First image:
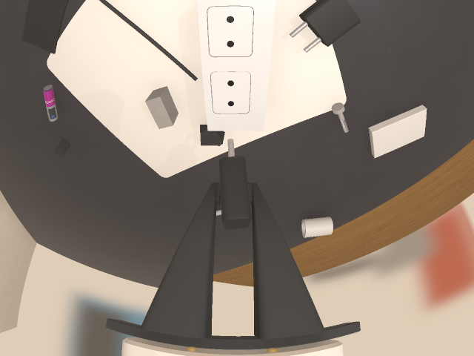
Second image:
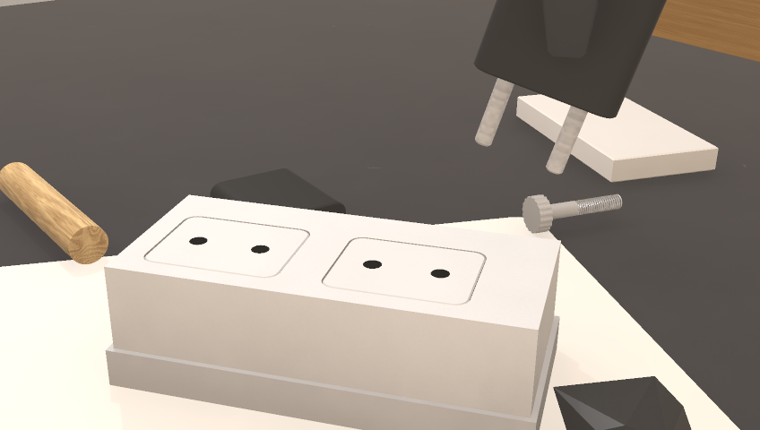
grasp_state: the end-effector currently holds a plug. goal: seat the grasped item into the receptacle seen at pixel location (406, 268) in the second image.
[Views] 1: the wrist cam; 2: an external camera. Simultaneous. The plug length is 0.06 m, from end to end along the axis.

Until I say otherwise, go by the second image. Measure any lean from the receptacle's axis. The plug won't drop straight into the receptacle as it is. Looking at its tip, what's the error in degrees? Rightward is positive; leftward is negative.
-17°

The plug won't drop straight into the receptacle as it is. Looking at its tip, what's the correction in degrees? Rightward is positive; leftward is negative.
+17°

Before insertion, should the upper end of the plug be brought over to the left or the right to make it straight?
left

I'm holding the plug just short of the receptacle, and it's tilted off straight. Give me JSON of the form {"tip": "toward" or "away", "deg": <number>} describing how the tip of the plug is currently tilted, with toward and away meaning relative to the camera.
{"tip": "toward", "deg": 2}

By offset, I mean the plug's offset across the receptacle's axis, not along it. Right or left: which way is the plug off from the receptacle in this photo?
It's off to the right.

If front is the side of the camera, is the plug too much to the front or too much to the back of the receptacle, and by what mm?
Too much to the front, 4 mm.

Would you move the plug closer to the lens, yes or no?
No
